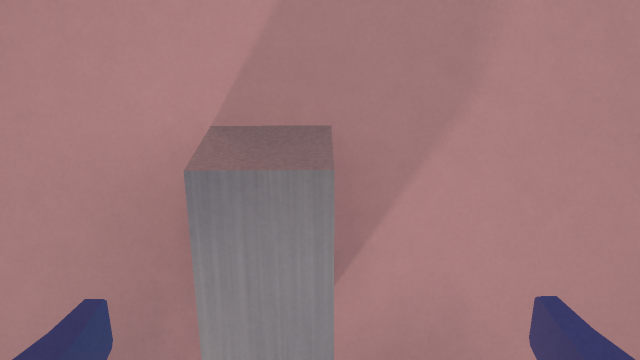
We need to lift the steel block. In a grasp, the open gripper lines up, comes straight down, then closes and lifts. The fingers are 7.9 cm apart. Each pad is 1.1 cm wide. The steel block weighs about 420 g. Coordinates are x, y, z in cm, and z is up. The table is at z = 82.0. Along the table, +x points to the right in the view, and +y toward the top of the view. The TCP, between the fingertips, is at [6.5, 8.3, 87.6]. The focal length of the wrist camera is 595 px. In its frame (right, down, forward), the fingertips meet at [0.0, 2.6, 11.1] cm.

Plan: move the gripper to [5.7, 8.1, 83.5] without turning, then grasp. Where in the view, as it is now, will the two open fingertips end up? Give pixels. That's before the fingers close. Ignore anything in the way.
[133, 228] and [444, 226]

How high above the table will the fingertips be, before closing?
1.5 cm

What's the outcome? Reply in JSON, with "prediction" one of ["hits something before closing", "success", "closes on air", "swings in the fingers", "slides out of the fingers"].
{"prediction": "success"}
